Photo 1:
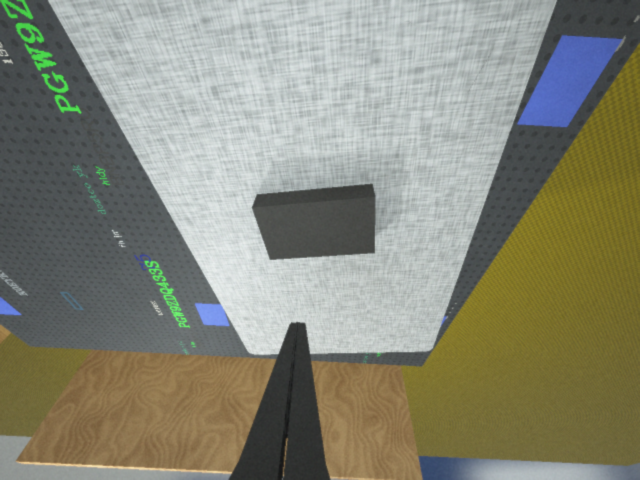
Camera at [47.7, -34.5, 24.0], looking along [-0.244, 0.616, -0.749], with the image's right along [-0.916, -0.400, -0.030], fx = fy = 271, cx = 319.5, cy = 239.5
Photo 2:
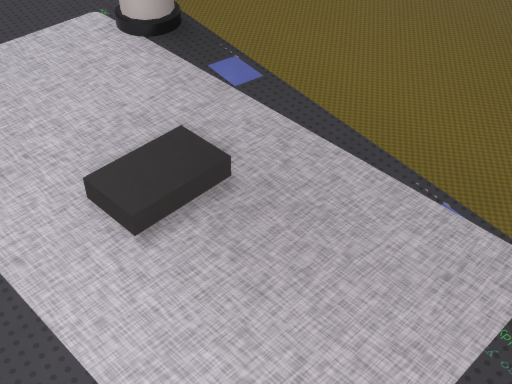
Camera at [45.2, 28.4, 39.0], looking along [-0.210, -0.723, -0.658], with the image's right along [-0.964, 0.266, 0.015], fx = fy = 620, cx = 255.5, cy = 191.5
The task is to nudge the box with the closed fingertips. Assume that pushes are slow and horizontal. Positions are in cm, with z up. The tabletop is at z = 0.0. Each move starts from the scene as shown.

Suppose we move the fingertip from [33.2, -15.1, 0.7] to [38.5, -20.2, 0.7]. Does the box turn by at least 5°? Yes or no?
Yes

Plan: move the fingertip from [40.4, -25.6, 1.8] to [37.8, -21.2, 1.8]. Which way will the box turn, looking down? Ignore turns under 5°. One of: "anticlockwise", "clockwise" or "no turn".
clockwise

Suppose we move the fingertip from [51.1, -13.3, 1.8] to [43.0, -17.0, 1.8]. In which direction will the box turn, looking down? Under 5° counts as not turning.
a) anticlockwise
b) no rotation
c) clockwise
b

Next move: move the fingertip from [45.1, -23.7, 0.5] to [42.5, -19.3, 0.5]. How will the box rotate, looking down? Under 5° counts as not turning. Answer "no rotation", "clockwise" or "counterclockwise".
no rotation

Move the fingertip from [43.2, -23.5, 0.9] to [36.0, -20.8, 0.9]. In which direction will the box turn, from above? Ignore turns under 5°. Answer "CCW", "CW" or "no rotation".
CW
